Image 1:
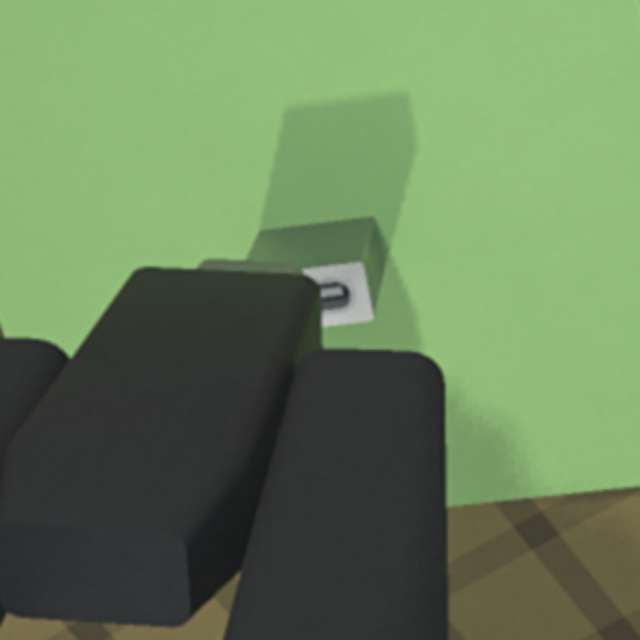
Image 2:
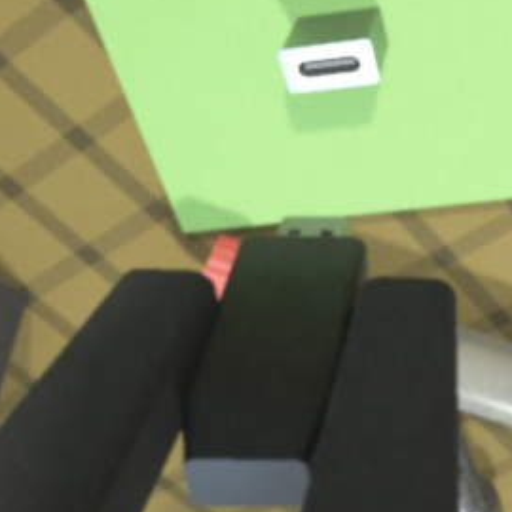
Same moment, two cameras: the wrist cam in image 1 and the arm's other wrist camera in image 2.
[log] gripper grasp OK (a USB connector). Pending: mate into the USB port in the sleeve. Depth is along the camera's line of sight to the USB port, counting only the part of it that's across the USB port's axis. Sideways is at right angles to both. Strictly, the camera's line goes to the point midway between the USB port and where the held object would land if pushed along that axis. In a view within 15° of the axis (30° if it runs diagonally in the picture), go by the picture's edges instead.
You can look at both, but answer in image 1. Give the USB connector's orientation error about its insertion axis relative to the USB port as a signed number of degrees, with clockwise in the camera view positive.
10°

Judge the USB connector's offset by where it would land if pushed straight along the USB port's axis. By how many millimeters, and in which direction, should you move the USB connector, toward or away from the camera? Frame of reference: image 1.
10.1 mm away from the camera

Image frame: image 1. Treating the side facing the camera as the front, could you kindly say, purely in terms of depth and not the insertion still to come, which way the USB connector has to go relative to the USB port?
Toward the back

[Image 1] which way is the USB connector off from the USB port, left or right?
left

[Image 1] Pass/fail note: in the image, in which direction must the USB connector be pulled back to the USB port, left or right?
Right

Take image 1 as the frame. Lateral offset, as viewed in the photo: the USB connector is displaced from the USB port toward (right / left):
Left

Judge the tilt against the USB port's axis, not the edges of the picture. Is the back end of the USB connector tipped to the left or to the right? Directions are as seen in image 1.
left

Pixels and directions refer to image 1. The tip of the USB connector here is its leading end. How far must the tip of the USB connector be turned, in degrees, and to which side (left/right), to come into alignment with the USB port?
2 degrees, left
